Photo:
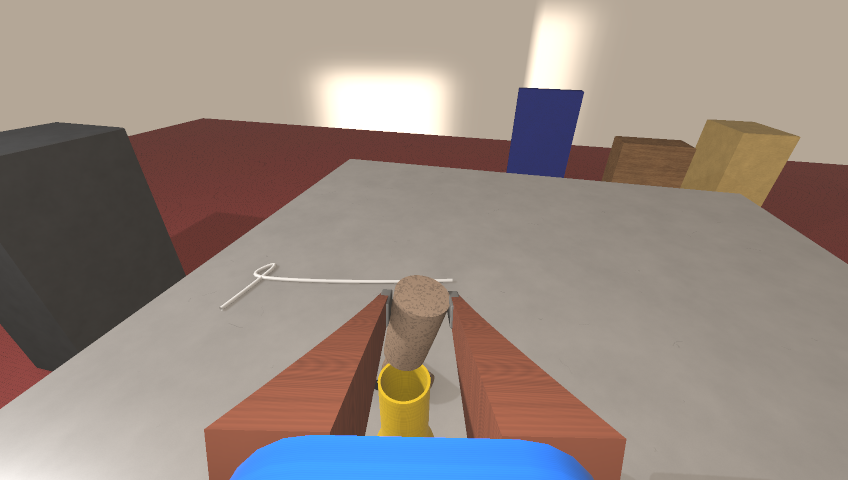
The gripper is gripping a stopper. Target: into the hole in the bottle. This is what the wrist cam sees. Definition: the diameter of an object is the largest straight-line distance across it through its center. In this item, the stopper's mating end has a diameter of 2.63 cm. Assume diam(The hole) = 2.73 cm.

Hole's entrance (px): x=404, y=379
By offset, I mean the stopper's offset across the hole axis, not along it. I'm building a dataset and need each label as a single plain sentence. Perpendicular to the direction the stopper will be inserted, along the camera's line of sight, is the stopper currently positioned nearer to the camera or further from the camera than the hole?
It is positioned further from the camera.
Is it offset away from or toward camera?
Away
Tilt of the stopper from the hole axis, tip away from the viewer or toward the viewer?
Away
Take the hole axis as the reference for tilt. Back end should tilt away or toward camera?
away
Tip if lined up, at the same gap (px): x=403, y=357
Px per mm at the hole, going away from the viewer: 1.5
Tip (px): x=404, y=351
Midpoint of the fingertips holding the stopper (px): x=419, y=300
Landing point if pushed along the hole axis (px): x=405, y=373
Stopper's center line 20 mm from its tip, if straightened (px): x=404, y=325
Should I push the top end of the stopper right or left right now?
Left
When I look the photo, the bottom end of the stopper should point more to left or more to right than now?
right
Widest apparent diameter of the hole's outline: 47 px
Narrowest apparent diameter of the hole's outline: 40 px
